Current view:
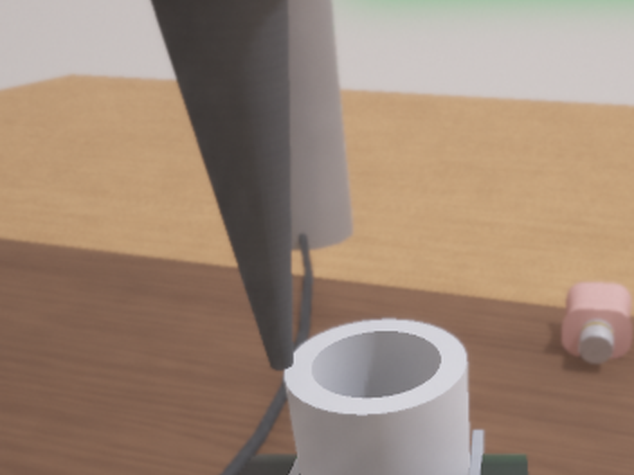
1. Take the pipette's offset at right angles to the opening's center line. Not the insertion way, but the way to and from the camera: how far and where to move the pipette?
0.9 mm farther from the camera
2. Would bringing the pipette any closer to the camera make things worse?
Yes
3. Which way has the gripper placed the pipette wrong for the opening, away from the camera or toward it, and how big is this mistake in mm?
Toward the camera, 0.9 mm.
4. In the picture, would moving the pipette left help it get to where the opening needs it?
No
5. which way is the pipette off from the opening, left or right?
left
